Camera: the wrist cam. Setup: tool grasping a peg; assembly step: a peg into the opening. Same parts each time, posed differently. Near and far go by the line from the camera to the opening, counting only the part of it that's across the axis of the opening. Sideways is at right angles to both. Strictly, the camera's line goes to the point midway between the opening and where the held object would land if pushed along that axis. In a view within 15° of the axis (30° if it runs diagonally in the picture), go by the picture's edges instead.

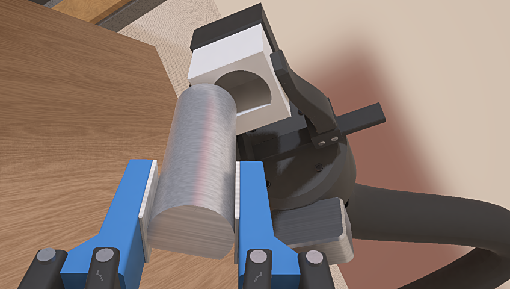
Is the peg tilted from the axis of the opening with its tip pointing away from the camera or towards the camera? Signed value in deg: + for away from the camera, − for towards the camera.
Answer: 0
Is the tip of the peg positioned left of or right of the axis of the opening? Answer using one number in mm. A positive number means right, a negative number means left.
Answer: -15
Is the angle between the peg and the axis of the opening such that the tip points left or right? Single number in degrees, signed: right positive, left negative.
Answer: 0
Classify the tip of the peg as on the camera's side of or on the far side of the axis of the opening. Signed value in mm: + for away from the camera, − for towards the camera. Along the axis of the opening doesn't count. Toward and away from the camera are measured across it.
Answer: 7
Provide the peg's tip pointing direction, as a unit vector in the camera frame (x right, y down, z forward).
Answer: [-0.02, -0.57, 0.82]

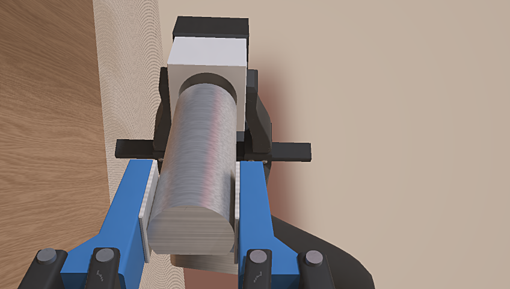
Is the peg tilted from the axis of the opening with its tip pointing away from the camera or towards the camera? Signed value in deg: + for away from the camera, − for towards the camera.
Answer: 0
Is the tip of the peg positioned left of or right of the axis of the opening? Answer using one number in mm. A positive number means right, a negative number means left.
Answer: 0
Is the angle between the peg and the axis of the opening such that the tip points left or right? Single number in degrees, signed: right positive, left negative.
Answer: 0
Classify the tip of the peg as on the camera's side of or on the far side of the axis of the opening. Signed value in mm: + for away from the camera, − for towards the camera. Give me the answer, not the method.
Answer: 0
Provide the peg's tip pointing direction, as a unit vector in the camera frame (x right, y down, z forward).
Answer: [-0.02, -0.57, 0.82]

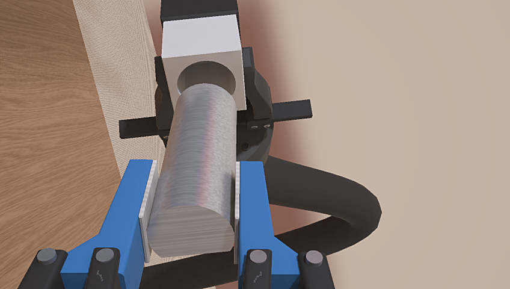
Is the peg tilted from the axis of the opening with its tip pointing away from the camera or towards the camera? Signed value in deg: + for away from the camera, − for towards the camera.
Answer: 9
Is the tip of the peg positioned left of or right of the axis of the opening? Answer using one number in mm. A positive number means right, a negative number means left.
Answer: -1
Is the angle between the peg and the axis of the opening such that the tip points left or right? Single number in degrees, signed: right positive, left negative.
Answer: 5
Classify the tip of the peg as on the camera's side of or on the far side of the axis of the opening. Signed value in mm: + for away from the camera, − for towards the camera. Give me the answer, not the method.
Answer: 3
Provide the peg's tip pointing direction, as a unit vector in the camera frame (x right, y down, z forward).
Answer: [-0.02, -0.57, 0.82]

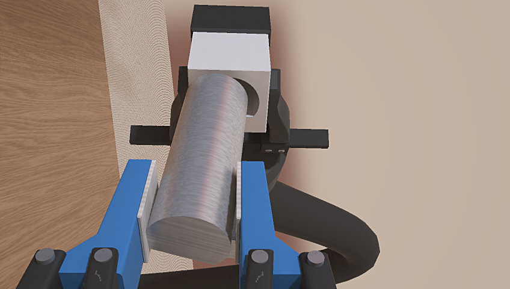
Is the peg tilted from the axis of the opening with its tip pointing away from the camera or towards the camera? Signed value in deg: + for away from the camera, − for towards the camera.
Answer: 0
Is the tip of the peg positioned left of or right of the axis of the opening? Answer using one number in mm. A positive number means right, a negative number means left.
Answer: -5
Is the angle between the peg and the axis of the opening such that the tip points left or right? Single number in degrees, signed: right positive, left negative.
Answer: 4
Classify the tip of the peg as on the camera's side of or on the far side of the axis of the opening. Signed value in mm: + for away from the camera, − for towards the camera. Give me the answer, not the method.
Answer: -3
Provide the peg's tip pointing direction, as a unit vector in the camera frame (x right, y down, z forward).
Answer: [0.06, -0.66, 0.74]

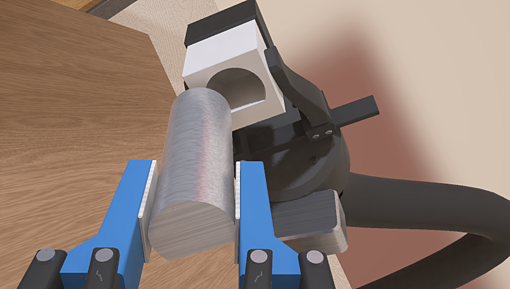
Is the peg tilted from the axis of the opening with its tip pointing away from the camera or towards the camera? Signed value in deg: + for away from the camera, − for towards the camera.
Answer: 4
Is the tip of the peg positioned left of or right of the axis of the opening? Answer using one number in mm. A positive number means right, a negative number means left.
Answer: -15
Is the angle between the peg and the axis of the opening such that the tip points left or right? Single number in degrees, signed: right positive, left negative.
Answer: -1
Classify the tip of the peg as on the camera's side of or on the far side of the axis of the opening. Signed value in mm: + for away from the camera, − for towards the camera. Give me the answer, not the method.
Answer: 9
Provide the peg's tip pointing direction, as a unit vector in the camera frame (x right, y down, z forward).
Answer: [-0.06, -0.54, 0.84]

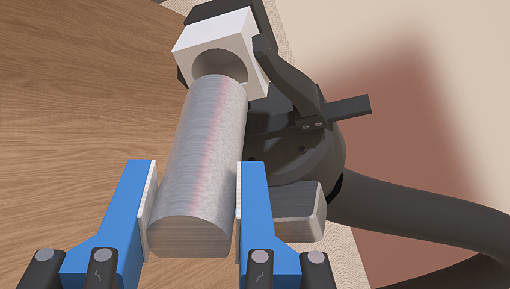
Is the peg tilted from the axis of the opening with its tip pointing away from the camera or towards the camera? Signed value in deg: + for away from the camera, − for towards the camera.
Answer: -3
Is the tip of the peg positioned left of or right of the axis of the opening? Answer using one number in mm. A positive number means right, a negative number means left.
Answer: 3
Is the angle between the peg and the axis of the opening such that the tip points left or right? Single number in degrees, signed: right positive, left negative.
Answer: -4
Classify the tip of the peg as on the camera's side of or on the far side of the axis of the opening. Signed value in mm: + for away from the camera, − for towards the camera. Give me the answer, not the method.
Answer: 0
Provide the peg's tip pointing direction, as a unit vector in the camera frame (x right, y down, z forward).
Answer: [0.06, -0.66, 0.75]

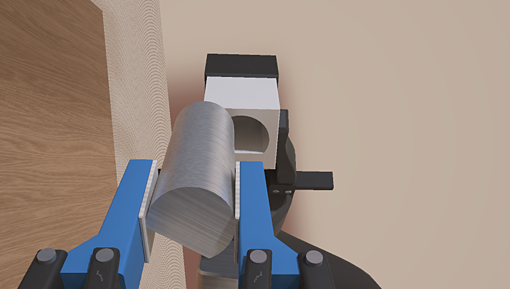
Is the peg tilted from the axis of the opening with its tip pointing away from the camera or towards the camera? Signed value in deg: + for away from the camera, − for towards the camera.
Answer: 11
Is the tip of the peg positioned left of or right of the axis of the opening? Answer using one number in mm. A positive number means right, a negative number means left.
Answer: -18
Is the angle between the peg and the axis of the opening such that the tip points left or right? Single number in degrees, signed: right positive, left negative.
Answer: 0
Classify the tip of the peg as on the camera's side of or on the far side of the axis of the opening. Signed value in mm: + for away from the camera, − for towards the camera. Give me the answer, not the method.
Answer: -8
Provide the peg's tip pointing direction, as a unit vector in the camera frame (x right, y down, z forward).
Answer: [-0.05, -0.41, 0.91]

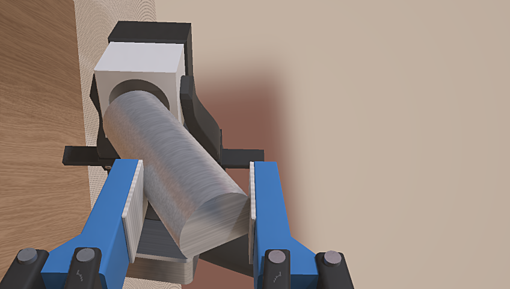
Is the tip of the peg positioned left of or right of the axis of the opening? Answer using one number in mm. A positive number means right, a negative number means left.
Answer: 0
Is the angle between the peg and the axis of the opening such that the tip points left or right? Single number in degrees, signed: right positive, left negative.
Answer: -28
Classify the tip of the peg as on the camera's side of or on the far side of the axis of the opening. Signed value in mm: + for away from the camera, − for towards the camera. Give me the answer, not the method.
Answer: 0
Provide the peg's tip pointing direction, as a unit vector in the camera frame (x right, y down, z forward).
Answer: [-0.53, -0.49, 0.69]
